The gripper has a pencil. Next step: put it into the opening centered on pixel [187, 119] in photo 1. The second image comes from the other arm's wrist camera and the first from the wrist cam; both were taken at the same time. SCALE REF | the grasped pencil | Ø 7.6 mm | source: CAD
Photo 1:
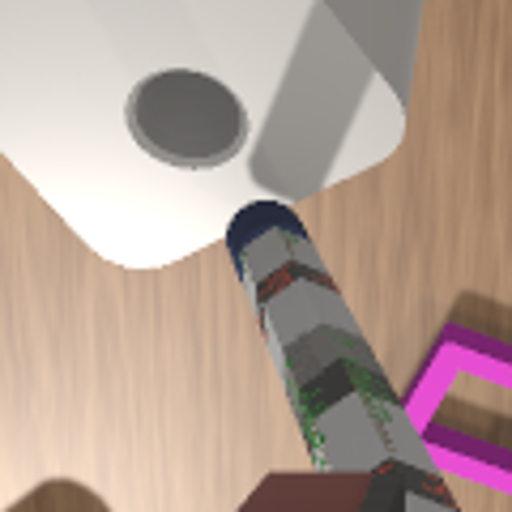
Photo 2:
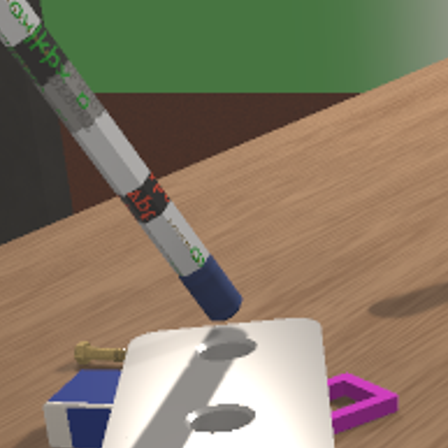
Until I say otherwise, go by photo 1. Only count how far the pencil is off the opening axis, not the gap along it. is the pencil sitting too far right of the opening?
yes

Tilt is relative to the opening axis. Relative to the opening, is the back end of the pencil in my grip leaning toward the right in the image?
Yes

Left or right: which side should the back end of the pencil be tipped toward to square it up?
Left

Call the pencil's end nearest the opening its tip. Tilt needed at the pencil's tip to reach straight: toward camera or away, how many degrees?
Toward, 28°

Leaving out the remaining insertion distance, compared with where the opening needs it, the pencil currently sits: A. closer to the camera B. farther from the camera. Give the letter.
B

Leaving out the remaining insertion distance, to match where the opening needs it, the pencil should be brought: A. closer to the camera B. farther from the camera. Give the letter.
A
